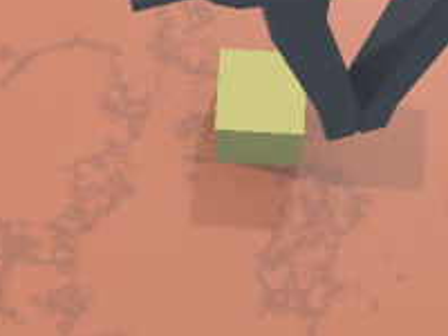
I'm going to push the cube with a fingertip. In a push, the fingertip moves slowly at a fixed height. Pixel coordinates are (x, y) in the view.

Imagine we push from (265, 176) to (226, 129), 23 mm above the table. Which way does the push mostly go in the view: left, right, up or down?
up

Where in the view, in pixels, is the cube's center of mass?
(260, 108)

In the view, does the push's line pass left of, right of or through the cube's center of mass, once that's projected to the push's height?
Left of it

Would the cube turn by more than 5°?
Yes.
